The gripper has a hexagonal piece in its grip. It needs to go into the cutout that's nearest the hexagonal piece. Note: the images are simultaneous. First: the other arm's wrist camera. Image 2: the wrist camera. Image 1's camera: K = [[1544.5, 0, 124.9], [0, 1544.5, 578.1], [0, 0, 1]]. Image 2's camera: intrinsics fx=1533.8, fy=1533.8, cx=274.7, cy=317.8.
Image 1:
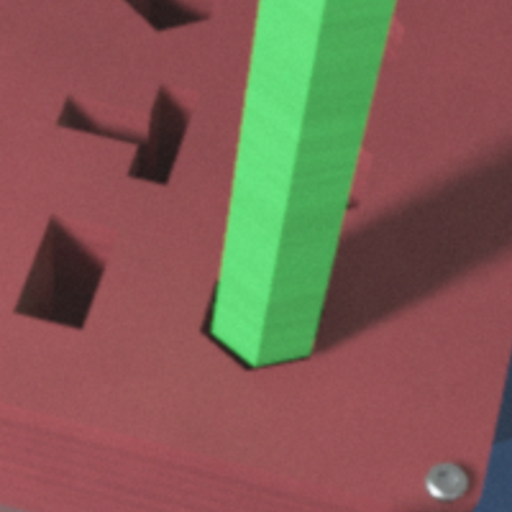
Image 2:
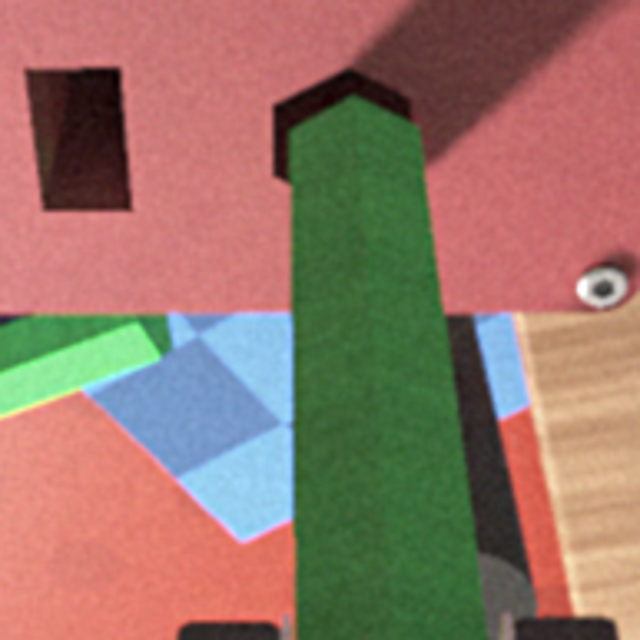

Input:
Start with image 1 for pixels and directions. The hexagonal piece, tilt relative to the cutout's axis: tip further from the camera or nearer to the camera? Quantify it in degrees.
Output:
Nearer, 1°

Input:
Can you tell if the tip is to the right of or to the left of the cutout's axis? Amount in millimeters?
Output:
Right, 1 mm

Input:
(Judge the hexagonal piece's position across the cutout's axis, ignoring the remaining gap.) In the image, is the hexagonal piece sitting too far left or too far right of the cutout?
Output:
Right

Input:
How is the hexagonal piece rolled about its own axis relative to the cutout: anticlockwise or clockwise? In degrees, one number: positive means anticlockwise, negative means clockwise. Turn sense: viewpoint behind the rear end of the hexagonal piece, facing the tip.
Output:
2

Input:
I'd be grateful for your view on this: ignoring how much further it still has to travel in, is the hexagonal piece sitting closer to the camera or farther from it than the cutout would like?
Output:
closer

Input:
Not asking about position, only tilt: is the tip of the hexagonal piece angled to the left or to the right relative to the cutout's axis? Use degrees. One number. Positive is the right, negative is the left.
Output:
0

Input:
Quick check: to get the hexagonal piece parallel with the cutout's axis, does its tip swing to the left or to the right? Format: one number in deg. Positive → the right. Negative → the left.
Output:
0

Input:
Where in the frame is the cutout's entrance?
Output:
(262, 319)

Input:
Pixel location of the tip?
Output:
(267, 320)

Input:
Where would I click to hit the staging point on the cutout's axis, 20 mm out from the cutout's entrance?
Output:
(276, 238)

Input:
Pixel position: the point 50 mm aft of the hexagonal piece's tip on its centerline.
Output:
(312, 85)

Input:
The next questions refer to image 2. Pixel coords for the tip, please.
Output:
(354, 161)

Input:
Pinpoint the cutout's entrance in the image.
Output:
(346, 141)

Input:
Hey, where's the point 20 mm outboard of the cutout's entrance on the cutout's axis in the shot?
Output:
(351, 238)

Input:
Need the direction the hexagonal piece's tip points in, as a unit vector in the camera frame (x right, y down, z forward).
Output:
[0.00, -0.62, 0.78]

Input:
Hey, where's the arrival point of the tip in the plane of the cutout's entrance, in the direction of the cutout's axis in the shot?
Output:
(354, 151)

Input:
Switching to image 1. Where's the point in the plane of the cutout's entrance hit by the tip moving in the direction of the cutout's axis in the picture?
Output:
(265, 328)

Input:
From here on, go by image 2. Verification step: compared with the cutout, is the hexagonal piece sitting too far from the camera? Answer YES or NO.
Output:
YES

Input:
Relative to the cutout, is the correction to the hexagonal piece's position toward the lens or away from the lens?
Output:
Toward the lens
